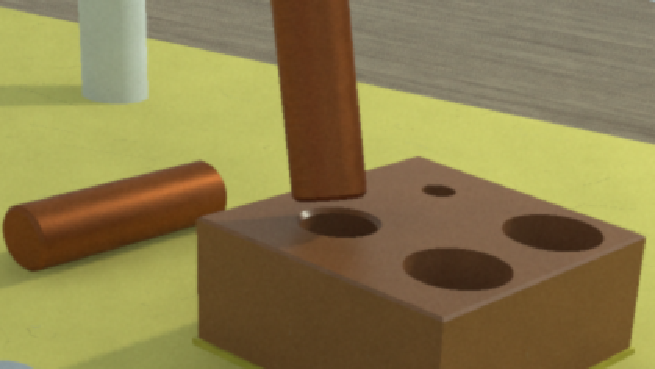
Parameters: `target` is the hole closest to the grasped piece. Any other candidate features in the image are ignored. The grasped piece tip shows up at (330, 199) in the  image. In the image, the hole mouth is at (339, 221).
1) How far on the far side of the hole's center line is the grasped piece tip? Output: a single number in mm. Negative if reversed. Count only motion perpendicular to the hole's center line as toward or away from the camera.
-2.3
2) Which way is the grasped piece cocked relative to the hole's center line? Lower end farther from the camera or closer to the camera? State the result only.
closer
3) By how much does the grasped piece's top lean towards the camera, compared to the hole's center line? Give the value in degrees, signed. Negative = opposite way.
-16
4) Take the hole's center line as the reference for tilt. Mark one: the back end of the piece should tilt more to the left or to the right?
right
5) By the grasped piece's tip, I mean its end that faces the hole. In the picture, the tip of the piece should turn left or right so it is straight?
left
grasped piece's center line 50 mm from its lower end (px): (317, 74)
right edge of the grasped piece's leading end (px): (362, 196)
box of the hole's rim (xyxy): [301, 208, 377, 235]
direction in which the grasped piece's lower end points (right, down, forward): [0.06, 0.97, 0.25]
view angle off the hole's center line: 69°
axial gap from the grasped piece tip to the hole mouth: 10.6 mm
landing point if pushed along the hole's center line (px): (329, 223)
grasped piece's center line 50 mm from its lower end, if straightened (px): (334, 79)
